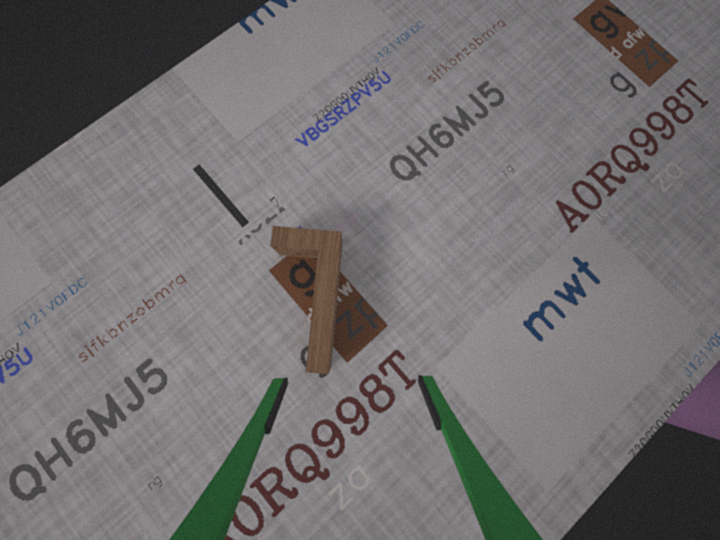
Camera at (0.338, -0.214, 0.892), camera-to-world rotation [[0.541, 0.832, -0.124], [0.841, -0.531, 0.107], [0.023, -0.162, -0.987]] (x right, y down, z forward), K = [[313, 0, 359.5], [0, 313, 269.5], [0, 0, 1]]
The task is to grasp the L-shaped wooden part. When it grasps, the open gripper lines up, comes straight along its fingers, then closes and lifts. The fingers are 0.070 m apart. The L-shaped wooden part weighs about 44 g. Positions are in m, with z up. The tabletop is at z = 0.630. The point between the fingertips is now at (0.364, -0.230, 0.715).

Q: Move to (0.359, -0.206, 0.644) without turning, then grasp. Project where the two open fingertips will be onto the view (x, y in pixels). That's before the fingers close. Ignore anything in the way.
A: (330, 339) and (420, 338)

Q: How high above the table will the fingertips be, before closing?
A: 0.014 m

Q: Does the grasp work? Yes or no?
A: No

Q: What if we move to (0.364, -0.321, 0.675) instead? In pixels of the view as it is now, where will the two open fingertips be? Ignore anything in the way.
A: (177, 450) and (288, 447)

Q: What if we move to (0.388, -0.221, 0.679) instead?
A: (331, 393) and (439, 392)
